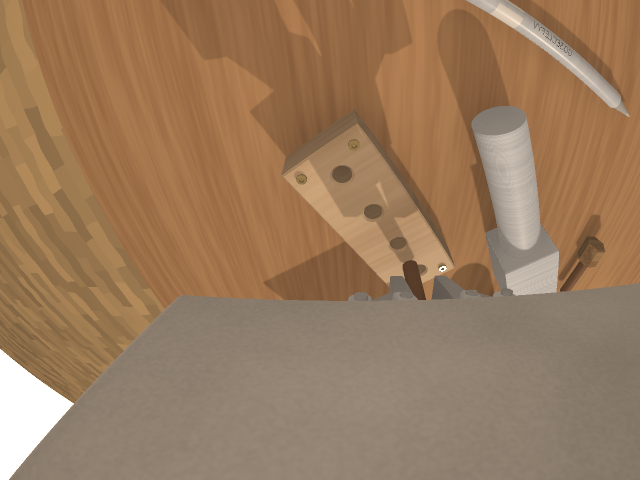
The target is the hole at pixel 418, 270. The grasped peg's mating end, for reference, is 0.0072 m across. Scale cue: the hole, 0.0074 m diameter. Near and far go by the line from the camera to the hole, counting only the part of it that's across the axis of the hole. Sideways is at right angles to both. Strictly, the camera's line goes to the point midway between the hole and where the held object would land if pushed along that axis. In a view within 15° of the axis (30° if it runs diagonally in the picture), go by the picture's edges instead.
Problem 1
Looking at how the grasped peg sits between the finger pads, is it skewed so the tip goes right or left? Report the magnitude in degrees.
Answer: 0°

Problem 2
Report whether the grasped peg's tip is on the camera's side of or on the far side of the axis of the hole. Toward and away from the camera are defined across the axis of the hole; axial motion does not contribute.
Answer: camera's side

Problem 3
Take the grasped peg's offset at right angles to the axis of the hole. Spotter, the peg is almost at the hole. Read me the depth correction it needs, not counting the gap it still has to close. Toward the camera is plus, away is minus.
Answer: -7.9 mm

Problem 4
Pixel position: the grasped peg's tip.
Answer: (409, 265)

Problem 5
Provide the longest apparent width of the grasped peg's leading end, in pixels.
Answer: 15 px

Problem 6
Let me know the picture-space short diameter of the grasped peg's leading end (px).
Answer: 10 px

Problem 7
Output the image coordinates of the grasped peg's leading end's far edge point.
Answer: (411, 270)

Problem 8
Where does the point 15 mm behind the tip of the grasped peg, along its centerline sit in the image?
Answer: (415, 290)

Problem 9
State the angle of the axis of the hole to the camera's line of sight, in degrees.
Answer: 50°

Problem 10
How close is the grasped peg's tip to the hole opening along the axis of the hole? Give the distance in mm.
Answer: 2.3 mm

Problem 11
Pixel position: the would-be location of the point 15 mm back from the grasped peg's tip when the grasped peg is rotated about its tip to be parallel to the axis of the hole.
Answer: (415, 290)

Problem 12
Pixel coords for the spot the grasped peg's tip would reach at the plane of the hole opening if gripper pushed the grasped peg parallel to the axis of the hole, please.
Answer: (408, 262)
